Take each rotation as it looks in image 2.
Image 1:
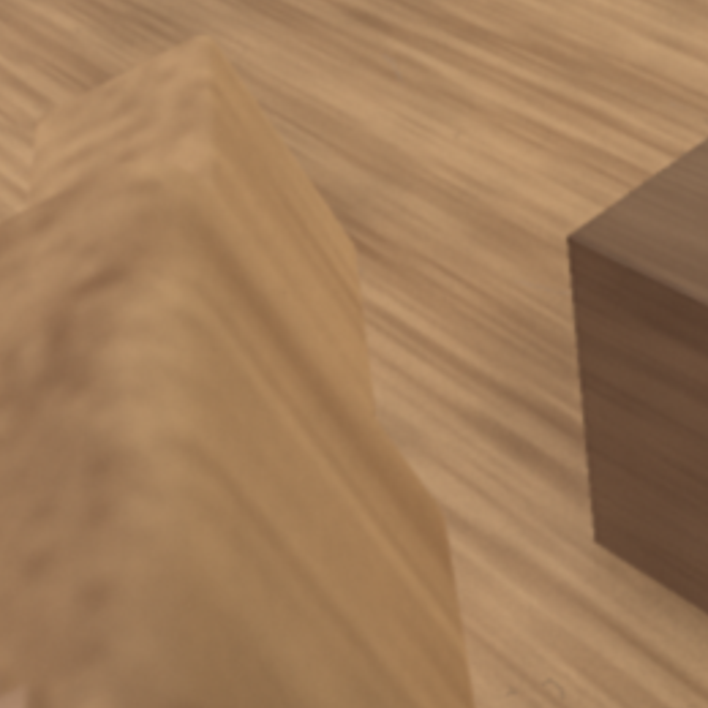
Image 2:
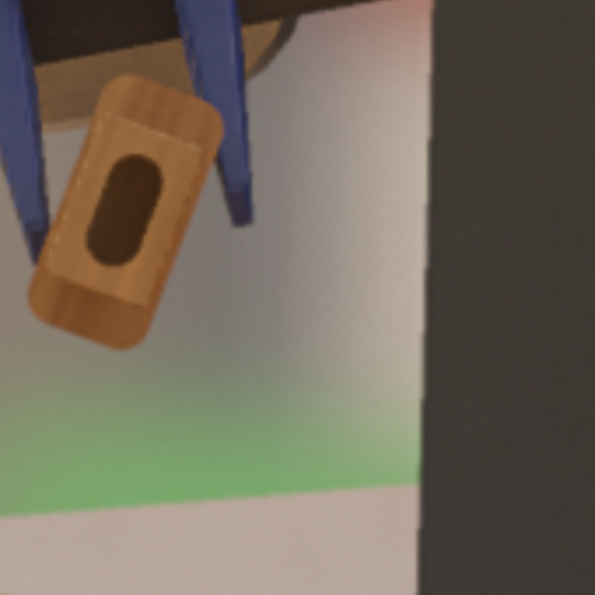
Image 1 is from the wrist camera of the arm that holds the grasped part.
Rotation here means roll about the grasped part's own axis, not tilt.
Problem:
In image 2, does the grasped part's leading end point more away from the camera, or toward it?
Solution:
toward
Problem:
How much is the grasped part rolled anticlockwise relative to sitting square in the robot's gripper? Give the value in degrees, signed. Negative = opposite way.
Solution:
-31.6
